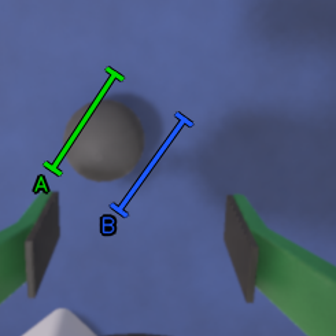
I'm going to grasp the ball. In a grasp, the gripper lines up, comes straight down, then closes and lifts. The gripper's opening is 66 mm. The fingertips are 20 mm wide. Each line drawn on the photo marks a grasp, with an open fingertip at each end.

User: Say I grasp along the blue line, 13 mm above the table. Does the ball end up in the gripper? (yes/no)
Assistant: no
